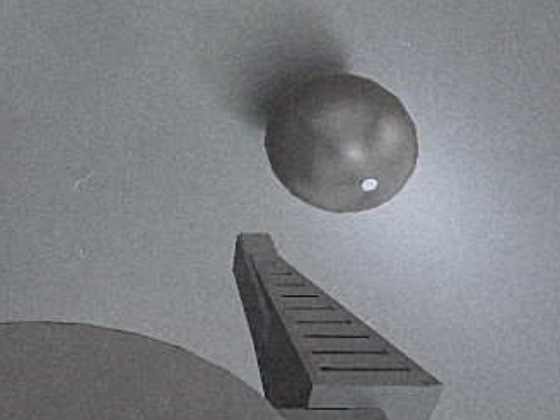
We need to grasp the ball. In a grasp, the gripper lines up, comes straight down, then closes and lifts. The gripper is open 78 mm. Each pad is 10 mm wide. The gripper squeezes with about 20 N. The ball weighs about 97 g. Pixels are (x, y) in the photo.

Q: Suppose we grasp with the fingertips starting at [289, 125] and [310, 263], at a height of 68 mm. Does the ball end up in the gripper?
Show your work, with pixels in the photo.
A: Way in: clear.
Between the pads: nothing. They close 12 mm short of it.
Answer: No
